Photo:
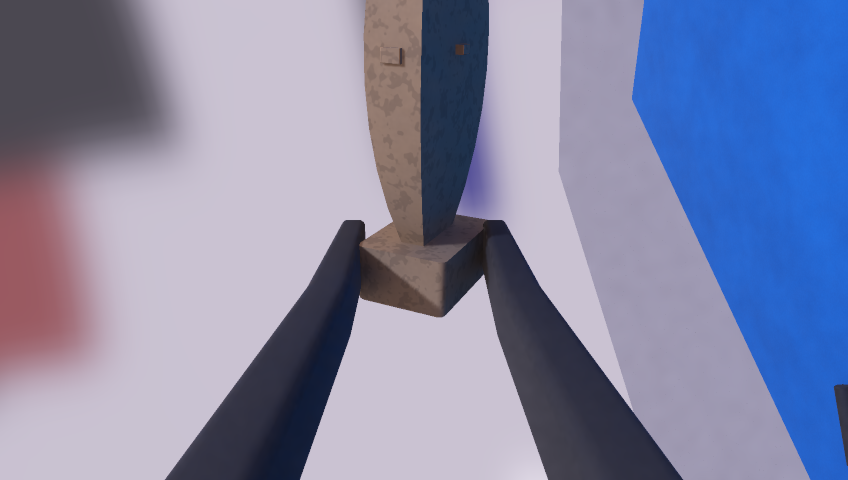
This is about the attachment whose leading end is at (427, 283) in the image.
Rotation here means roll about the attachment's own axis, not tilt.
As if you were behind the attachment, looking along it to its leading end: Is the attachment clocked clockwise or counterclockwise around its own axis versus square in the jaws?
clockwise
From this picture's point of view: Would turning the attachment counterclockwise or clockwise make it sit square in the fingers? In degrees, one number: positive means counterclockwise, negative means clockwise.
25
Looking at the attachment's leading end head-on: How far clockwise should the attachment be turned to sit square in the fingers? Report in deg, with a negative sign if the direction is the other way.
25
